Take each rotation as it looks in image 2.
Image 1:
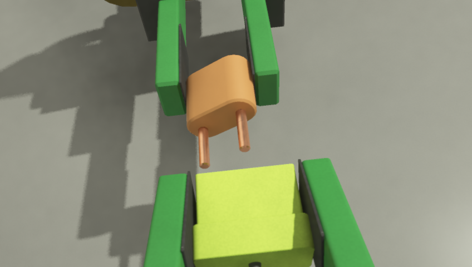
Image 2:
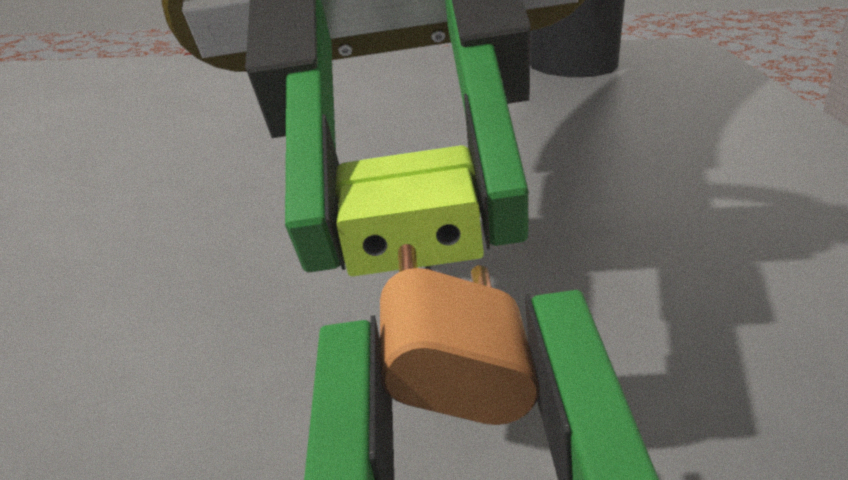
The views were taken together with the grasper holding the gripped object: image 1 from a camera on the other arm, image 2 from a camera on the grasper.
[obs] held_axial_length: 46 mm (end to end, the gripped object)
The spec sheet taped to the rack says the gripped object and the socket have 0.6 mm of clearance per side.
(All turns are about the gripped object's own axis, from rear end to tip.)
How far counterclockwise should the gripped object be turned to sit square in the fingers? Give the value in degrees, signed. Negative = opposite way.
+28
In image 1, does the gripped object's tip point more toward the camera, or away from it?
toward
